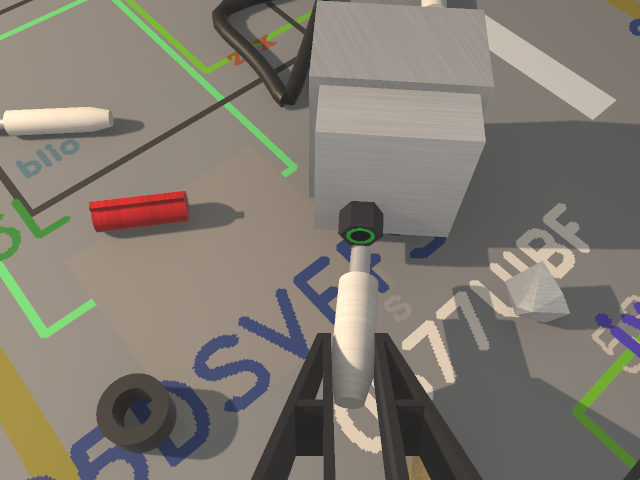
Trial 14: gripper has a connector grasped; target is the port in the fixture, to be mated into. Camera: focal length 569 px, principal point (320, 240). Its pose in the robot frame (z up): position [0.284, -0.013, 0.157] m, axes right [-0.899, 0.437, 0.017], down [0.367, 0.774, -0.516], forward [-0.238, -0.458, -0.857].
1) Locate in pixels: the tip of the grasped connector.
(361, 249)

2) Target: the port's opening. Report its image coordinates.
(360, 236)

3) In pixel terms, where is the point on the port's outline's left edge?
(350, 235)

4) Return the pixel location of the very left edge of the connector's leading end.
(354, 249)

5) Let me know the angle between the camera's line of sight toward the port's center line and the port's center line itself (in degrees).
58

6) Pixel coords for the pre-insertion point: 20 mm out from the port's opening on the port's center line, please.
(358, 298)

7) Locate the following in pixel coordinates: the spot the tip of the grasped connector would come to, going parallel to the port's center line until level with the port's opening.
(361, 229)

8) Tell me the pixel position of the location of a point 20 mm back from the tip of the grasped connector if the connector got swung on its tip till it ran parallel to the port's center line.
(359, 316)

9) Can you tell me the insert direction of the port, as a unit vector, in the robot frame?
[-0.49, -0.87, 0.00]

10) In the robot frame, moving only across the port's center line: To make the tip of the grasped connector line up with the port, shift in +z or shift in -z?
-z

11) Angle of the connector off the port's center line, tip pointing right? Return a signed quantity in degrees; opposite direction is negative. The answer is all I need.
2

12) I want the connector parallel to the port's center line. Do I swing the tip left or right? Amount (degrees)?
2° left

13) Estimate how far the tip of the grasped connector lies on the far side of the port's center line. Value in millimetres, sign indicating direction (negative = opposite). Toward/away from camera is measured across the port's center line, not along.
-4

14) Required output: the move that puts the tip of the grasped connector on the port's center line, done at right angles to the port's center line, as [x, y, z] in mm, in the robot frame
[0.1, 0.0, -3.7]

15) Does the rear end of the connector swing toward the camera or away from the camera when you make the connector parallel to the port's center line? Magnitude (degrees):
7° away

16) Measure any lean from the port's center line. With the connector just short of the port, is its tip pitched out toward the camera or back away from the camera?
Back away from the camera

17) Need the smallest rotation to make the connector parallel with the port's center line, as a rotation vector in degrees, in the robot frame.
[-6, 3, 2]
